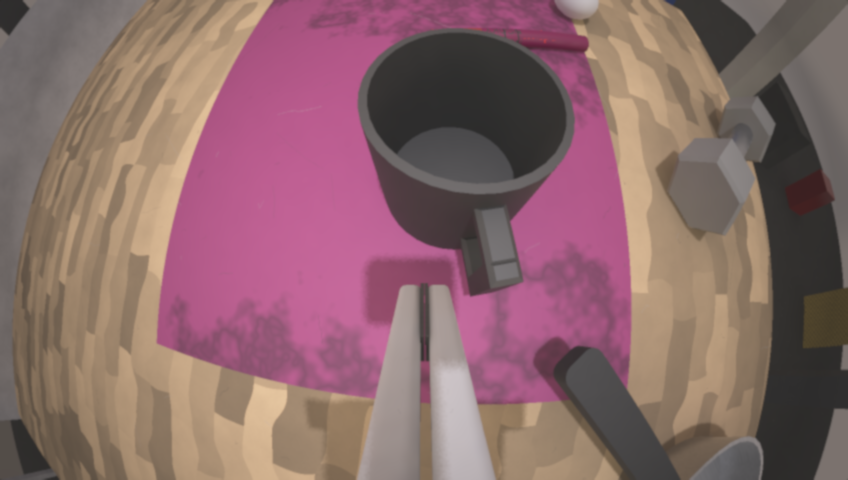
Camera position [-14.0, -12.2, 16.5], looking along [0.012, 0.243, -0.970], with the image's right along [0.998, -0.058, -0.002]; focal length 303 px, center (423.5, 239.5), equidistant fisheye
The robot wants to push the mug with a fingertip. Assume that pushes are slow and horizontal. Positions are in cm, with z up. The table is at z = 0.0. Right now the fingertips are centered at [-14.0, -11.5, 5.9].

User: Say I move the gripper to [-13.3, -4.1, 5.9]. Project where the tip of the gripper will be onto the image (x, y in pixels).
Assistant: [431, 116]

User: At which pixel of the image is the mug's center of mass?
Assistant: [460, 164]

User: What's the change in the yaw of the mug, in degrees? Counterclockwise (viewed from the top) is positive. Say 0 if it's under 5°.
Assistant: -21

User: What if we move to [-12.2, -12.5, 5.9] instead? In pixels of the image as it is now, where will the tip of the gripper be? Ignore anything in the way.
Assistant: [477, 318]

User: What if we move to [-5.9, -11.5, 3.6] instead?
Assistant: [593, 282]

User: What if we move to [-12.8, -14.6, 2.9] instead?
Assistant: [454, 364]

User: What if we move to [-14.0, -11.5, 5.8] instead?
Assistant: [424, 295]

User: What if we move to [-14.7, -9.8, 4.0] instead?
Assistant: [404, 257]
